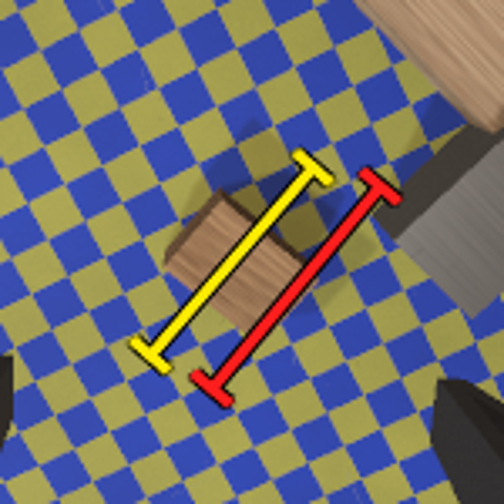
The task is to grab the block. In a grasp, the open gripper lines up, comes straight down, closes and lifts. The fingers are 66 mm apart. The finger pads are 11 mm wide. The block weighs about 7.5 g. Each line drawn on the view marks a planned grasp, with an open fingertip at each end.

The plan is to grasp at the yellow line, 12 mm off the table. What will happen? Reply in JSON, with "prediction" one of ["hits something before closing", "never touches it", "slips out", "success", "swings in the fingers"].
{"prediction": "success"}
